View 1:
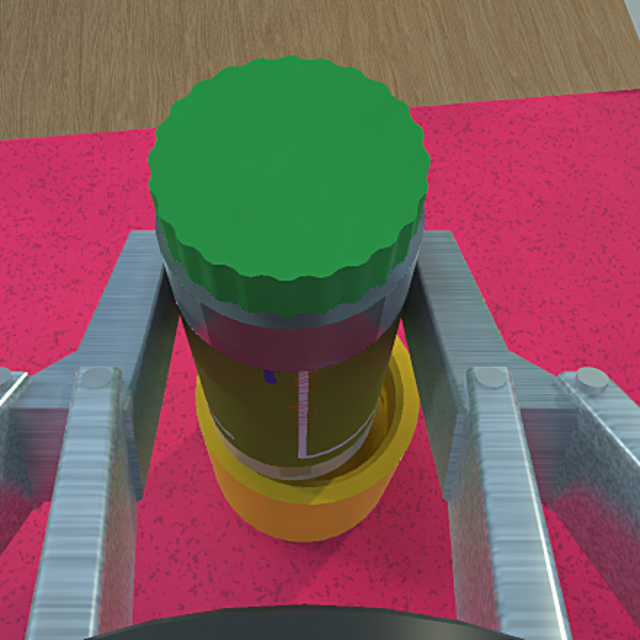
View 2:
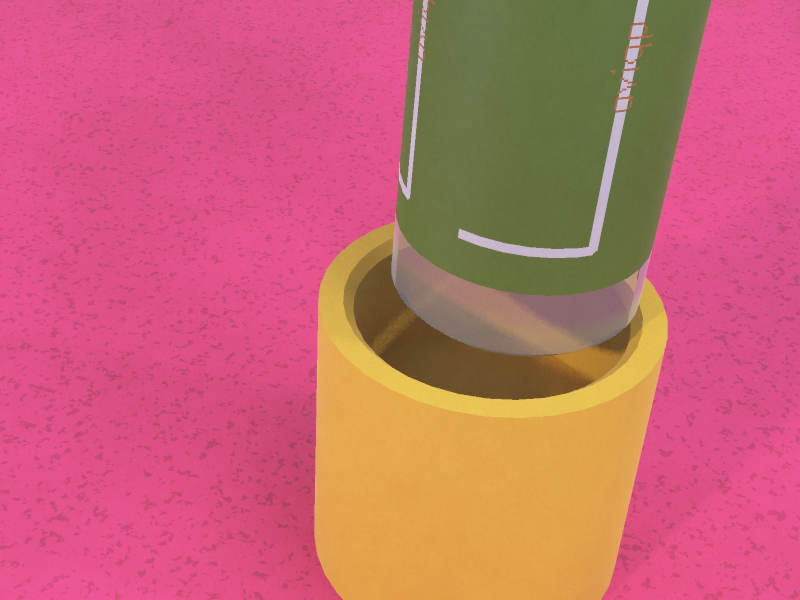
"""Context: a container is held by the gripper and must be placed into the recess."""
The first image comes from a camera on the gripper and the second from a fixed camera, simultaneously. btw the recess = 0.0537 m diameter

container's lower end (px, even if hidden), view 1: (292, 400)
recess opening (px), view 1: (307, 390)
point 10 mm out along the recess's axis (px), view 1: (308, 378)
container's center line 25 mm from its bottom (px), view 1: (292, 367)
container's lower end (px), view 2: (514, 284)
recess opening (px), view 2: (492, 302)
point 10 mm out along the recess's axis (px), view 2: (497, 259)
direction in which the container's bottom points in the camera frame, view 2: [-0.07, 0.80, 0.59]
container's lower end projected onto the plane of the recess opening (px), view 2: (513, 291)
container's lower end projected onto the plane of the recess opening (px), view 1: (292, 402)
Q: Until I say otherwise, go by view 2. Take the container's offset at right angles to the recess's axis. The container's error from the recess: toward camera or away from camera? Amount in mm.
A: Away from camera, 4.5 mm.
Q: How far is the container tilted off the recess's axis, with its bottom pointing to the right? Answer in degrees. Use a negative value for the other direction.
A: -1
